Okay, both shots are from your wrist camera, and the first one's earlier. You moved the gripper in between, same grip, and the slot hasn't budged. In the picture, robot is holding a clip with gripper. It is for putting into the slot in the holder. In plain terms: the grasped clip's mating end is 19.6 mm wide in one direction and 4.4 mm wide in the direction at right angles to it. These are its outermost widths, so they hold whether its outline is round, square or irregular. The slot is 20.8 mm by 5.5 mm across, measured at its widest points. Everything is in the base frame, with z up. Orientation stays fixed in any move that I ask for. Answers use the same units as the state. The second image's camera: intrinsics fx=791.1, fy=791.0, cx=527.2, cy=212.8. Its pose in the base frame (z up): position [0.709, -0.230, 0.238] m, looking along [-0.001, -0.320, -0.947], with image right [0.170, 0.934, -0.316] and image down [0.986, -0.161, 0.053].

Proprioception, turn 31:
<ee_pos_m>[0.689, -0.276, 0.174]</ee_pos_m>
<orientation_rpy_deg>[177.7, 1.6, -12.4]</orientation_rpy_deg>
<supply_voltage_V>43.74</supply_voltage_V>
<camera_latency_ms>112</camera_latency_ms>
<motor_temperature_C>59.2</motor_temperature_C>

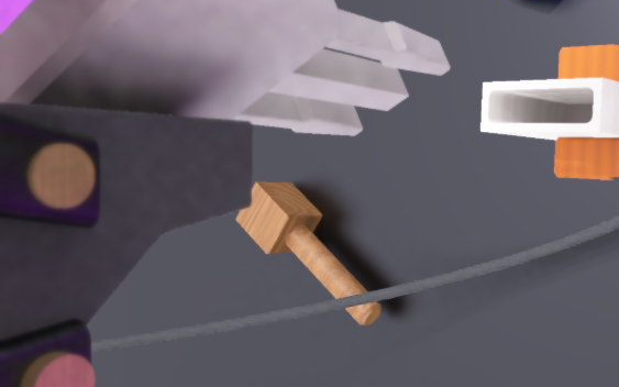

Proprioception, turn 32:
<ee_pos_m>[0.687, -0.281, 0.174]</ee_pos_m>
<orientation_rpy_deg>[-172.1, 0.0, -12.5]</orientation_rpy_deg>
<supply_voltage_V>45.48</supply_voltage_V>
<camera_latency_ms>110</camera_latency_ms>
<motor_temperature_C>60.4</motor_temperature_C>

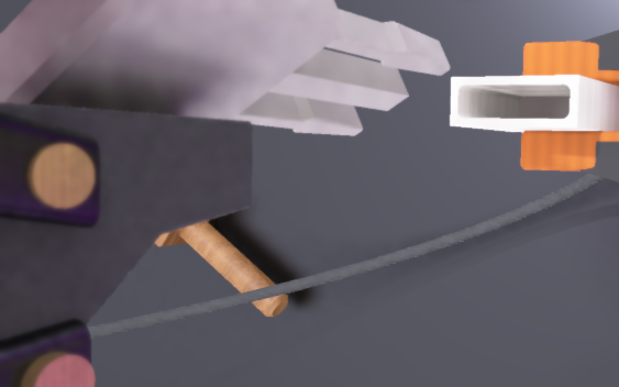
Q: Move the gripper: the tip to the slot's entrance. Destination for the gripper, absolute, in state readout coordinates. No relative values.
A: [0.687, -0.275, 0.145]
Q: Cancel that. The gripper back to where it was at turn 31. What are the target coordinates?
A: [0.689, -0.276, 0.174]
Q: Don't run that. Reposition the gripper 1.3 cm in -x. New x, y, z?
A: [0.674, -0.281, 0.174]
